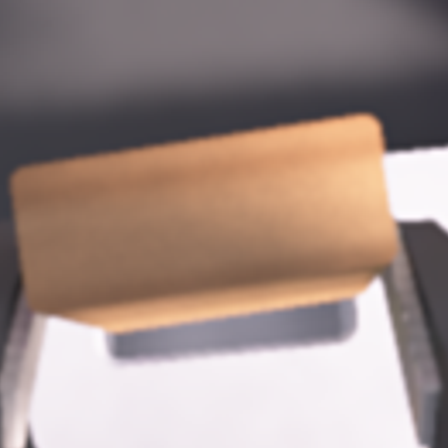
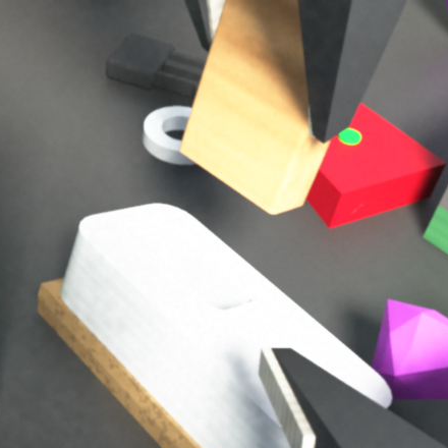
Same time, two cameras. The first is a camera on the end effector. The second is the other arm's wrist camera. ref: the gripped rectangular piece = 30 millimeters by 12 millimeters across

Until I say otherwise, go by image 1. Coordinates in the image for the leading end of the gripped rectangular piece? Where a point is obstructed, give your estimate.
(227, 259)

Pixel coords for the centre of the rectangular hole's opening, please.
(223, 294)

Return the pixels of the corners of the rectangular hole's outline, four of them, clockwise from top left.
(94, 253), (341, 228), (353, 335), (104, 361)

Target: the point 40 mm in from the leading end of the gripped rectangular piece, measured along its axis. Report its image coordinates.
(206, 221)

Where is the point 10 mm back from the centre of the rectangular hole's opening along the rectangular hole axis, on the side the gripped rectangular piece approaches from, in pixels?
(222, 286)

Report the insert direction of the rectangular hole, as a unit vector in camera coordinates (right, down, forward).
[0.01, 0.12, 0.99]

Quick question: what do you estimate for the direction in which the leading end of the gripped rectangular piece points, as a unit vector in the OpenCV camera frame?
[0.04, 0.08, 1.00]

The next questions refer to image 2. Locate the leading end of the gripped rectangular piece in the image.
(239, 176)

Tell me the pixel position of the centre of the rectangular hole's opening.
(195, 264)

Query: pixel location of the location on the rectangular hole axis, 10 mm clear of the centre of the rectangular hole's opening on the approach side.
(209, 231)

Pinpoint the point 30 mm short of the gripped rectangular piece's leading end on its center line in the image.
(287, 46)

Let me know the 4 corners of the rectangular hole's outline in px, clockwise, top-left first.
(135, 233), (173, 225), (256, 297), (219, 309)

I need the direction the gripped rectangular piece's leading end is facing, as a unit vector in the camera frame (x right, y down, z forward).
[-0.21, 0.73, 0.65]

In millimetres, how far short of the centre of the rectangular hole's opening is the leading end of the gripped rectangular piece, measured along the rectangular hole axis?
25.8 mm

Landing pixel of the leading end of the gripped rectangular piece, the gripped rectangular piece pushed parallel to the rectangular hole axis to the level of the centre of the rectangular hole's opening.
(200, 266)

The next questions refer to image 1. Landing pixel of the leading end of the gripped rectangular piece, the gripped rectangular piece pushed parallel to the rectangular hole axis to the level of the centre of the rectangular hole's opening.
(230, 284)

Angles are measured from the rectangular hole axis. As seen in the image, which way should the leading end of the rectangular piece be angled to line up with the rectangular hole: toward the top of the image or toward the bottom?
bottom

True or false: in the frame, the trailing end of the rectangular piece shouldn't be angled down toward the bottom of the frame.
True

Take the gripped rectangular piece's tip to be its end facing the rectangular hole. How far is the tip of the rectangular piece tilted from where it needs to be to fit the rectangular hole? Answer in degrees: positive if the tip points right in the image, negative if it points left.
+2°

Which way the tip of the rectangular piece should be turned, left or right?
It should be turned to the left.

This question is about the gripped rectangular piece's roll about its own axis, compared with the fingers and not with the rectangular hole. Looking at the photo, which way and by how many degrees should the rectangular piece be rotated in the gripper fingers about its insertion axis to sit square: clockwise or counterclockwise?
clockwise, 8°

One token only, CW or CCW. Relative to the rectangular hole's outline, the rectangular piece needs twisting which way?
CW

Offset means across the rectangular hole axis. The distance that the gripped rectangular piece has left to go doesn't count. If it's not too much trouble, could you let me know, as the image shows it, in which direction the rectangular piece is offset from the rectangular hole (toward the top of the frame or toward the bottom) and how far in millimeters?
Toward the top of the frame, 1.3 mm

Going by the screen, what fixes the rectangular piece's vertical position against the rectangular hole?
Bring it lower

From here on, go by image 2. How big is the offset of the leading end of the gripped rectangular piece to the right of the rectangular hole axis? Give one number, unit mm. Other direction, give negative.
1.5
